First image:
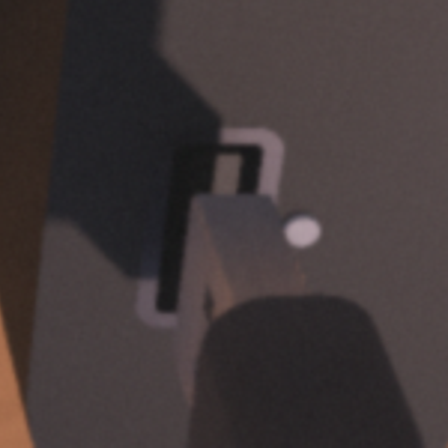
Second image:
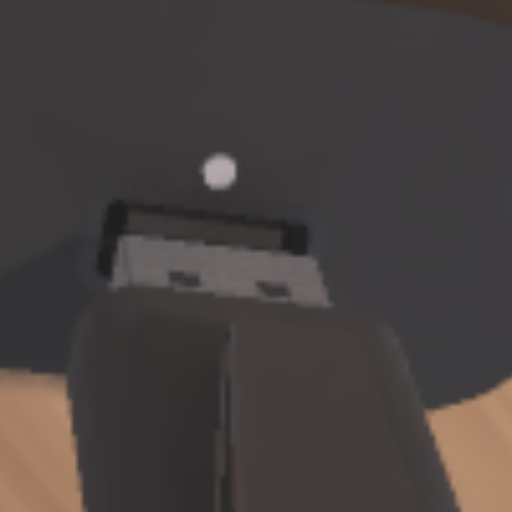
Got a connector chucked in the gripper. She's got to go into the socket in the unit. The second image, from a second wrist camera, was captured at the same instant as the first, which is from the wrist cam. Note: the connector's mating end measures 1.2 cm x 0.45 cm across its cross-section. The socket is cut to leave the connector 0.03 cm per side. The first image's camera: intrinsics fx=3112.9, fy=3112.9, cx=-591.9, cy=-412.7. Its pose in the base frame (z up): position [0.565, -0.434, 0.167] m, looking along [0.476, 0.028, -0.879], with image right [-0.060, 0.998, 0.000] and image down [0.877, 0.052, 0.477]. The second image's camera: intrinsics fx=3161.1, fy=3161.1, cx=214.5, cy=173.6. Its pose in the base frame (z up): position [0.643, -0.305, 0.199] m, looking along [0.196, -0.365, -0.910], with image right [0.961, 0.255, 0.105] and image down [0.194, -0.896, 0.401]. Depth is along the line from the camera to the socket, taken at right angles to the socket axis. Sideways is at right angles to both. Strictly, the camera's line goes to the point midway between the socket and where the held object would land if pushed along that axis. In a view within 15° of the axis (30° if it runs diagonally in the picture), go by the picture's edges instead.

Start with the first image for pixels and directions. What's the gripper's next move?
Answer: It's lined up and straight, so guide it straight in.
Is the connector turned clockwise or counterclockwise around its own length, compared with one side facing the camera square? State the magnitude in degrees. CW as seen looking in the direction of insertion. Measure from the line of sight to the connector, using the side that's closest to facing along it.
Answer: clockwise, 21°
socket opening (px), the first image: (208, 229)
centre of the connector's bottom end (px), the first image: (220, 273)
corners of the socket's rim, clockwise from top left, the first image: (174, 143), (265, 142), (240, 312), (153, 313)
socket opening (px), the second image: (203, 250)
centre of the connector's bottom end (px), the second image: (211, 278)
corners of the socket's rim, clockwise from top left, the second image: (108, 198), (312, 224), (296, 300), (93, 276)
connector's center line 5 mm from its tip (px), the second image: (220, 314)
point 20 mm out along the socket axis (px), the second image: (240, 403)
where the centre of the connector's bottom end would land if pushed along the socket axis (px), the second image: (205, 252)
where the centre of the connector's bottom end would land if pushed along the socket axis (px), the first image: (205, 231)
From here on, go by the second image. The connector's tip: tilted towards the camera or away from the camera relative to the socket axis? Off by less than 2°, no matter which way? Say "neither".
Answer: neither
